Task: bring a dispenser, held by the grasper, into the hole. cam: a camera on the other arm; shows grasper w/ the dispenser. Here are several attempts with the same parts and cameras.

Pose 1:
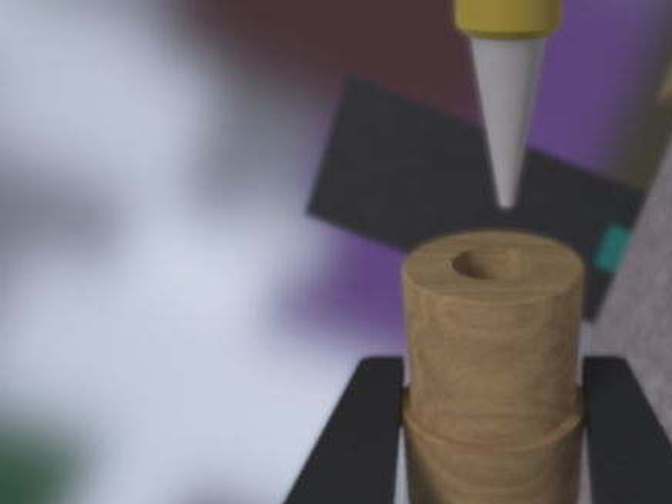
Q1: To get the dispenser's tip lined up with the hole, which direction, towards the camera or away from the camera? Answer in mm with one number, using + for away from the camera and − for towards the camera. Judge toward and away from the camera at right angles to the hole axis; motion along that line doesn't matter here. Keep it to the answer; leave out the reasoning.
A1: +1
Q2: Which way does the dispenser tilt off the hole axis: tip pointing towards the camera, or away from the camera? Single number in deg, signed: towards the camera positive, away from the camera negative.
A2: 0.0

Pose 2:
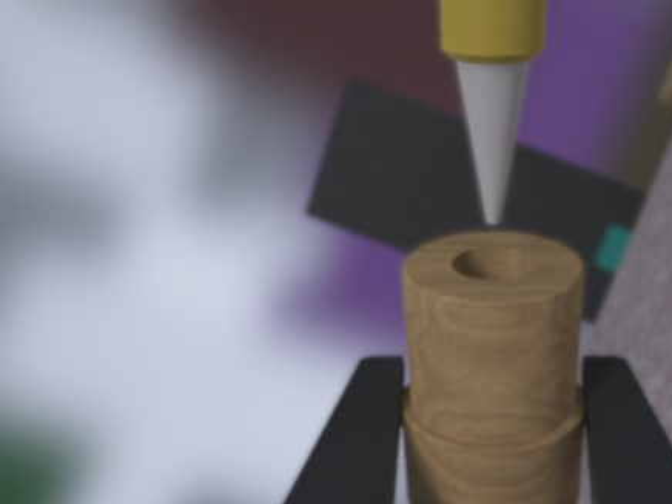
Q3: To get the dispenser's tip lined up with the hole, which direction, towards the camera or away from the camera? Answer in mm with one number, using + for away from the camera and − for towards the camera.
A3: 0
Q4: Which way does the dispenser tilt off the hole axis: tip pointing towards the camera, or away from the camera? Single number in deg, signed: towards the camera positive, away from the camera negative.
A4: 0.0

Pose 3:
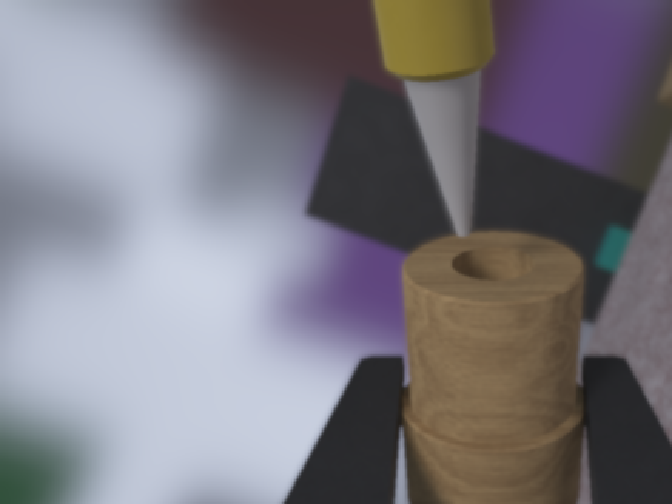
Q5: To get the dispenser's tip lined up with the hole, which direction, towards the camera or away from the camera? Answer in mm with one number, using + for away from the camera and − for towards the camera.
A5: +5
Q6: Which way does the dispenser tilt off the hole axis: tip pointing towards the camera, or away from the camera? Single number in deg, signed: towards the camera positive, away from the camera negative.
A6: -6.3

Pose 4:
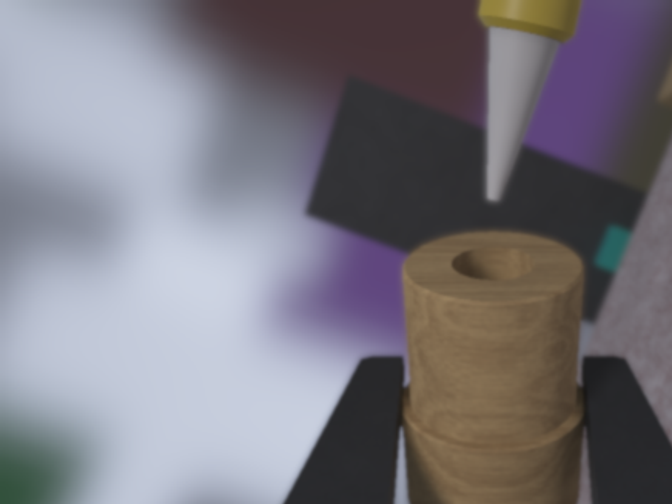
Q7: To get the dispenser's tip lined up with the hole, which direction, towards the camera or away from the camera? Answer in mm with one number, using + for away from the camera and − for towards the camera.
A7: -2
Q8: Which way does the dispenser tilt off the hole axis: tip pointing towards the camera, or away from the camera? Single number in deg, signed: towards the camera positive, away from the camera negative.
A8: +10.7

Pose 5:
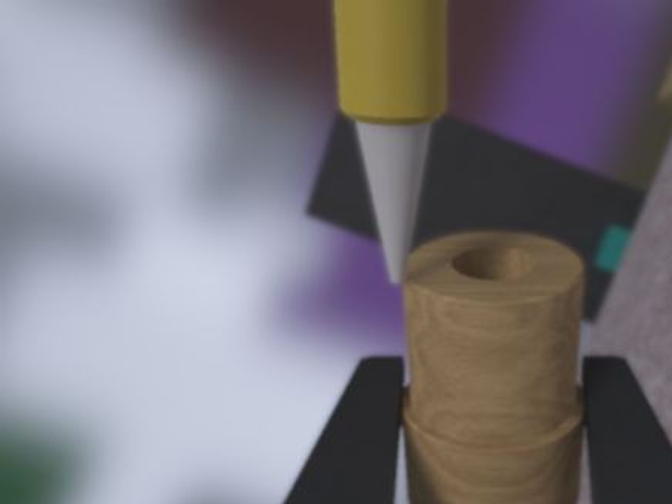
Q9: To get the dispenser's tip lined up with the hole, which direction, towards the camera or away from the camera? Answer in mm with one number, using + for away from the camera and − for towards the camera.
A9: +5
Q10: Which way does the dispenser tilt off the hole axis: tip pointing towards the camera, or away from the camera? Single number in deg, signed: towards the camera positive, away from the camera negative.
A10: +2.4

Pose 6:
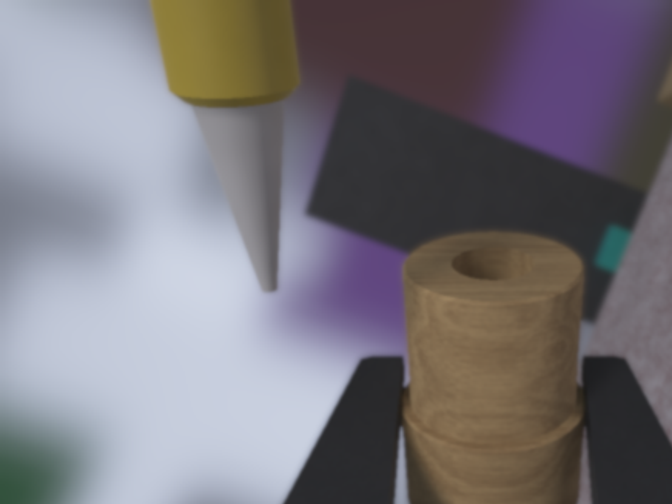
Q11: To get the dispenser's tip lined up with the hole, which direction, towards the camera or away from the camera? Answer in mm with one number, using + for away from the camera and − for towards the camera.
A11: +16
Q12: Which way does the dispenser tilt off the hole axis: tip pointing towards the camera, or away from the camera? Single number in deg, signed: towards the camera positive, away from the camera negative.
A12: -0.1

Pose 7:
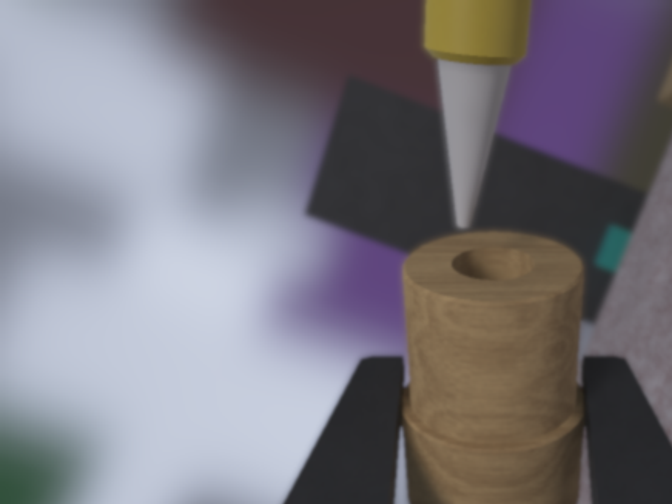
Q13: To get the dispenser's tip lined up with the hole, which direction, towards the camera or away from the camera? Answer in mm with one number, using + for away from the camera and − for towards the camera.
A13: +1
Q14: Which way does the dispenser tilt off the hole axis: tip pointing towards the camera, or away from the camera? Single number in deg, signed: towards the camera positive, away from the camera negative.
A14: +3.1

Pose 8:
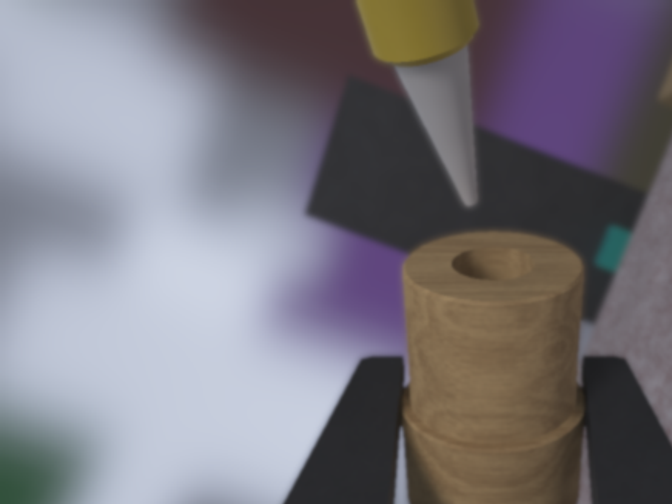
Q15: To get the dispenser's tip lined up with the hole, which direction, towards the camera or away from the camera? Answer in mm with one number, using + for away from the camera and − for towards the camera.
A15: +1
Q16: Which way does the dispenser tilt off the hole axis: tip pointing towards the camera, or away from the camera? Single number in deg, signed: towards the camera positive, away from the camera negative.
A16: -13.0
